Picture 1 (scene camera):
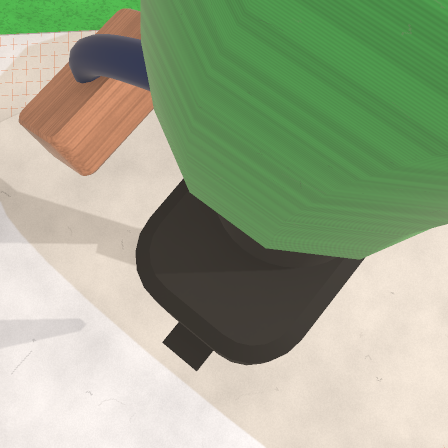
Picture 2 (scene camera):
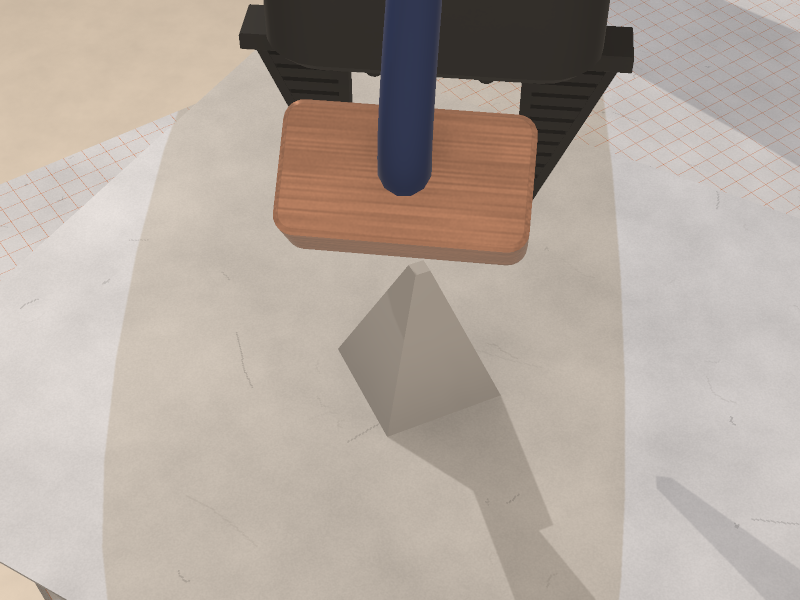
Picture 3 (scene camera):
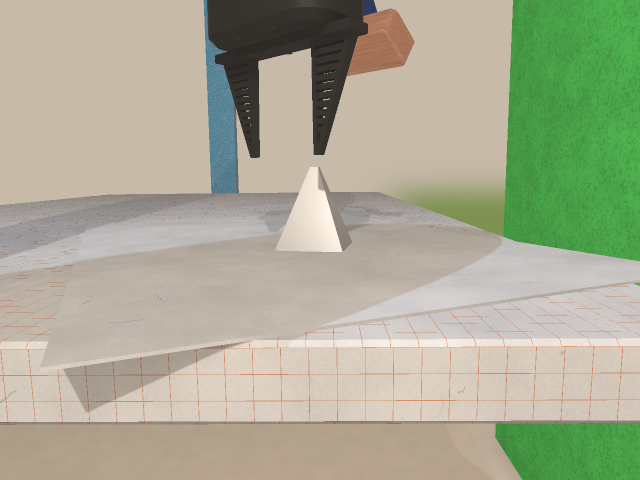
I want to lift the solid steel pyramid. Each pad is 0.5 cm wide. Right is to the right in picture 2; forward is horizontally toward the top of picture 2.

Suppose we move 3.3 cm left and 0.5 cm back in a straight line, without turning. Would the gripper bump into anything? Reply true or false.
false
